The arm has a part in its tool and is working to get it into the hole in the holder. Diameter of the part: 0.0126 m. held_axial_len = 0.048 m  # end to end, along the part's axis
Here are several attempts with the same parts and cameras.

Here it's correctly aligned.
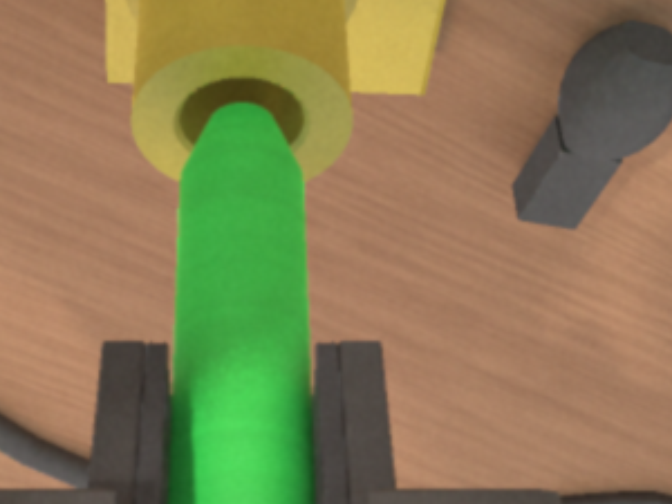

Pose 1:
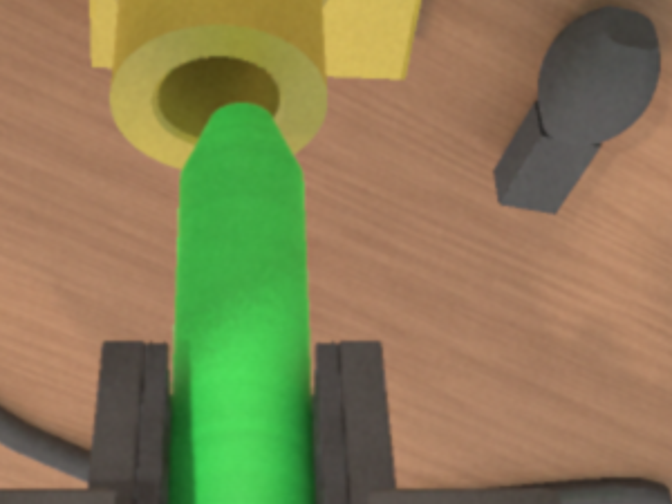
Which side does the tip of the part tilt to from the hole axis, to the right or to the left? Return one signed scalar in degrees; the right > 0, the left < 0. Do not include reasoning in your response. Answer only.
0
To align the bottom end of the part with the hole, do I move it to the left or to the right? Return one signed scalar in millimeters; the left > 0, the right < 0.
2
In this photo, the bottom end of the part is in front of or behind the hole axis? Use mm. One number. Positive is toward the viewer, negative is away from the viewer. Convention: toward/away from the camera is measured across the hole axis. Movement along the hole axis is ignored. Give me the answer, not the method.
0
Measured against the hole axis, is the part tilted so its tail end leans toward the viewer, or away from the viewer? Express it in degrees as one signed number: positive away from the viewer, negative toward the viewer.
0
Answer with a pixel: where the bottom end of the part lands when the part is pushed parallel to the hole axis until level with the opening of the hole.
(241, 101)
